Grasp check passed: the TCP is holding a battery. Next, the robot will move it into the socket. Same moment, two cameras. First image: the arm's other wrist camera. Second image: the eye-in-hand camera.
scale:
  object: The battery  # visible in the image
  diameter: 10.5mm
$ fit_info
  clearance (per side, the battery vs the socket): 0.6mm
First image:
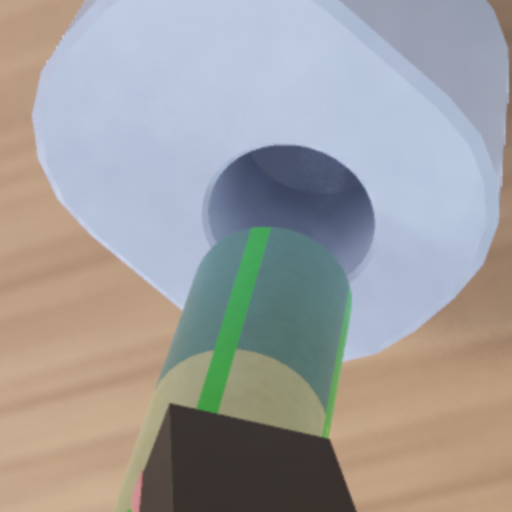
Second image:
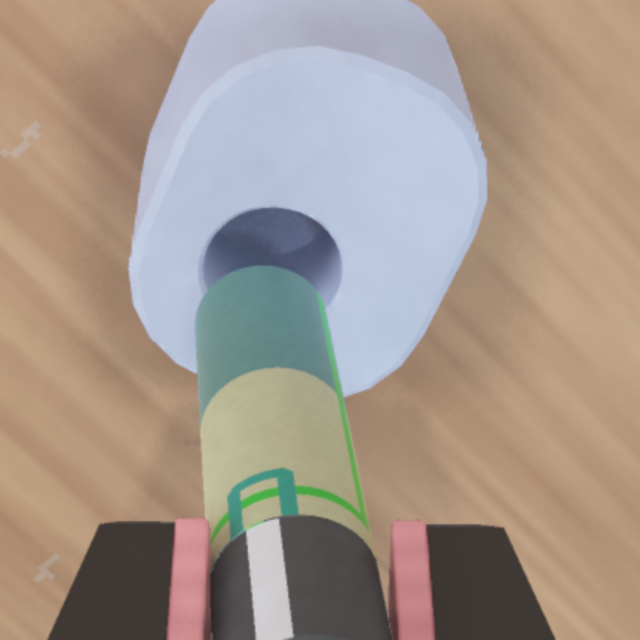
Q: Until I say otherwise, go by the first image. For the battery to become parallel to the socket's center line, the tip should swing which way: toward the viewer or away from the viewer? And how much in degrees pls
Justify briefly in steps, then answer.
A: If it were straight, the battery would be seen about 33° from end-on
It's seen about 30° from end-on
Its back end leans 33 - 30 = 3° toward the viewer, so its tip points away from the viewer
Final answer: Toward, 3 deg

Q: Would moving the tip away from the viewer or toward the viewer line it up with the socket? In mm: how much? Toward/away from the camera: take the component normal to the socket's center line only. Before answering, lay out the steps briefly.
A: The first image: tip at (272, 295), socket at (290, 221)
The second image: tip at (260, 322), socket at (272, 272)
Let g be the gap along the axis, d the offset away from the first image's camera, and s the offset to the right in the first image
s ≈ 0.2 mm
In the first image it looks 5.0 mm out along the axis: 0.52 g + 0.86 d = 5.0
In the second image it looks -1.1 mm across the axis (right is positive): -1.0 d + 0.08 s = -1.1
Solving: g = 7.8 mm, d = 1.1 mm
Final answer: Toward, 1.1 mm

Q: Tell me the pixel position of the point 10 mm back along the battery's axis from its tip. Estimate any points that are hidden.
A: (251, 376)

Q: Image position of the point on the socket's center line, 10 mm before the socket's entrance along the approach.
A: (268, 299)

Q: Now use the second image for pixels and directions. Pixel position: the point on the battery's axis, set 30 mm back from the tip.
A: (291, 557)

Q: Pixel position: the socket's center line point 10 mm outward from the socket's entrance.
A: (274, 332)

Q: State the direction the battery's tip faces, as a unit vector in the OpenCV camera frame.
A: [-0.02, -0.42, 0.90]

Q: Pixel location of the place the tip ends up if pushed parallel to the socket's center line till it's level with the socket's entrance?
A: (259, 275)

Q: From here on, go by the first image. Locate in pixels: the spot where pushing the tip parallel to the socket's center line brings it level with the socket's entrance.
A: (289, 235)
